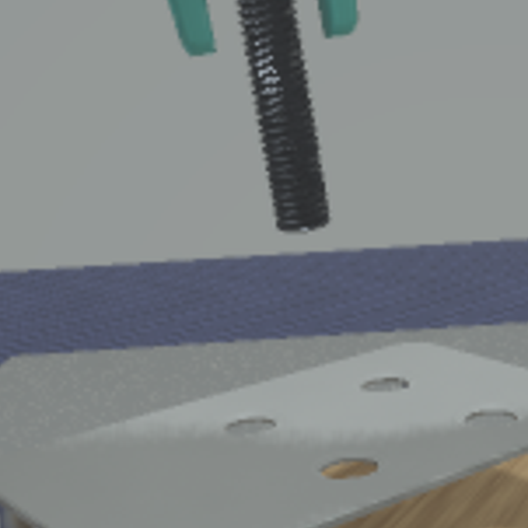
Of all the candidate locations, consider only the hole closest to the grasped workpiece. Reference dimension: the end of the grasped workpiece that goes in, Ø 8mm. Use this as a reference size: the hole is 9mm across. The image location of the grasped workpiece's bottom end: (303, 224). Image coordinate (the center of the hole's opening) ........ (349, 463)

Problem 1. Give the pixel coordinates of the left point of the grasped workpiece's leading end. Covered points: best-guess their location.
(276, 227)
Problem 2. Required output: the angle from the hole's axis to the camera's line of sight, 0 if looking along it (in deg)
69
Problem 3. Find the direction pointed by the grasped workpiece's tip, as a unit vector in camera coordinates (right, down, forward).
[0.09, 0.87, 0.49]
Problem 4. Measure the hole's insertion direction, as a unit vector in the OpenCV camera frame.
[0.05, 0.93, 0.36]
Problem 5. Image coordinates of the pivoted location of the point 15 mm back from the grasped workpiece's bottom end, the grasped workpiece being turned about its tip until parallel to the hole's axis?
(292, 114)
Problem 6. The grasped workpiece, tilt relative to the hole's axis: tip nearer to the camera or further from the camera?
further
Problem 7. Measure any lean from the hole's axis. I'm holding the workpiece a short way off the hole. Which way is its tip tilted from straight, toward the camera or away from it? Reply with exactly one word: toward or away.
away
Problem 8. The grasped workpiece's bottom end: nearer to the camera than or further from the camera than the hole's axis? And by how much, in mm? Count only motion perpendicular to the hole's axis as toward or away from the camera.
1.2 mm nearer
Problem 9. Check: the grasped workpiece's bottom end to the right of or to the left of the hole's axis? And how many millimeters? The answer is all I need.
3.0 mm left
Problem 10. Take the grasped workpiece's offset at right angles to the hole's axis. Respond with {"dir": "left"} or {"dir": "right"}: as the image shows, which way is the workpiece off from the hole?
{"dir": "left"}
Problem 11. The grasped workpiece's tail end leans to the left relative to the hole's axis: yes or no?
yes
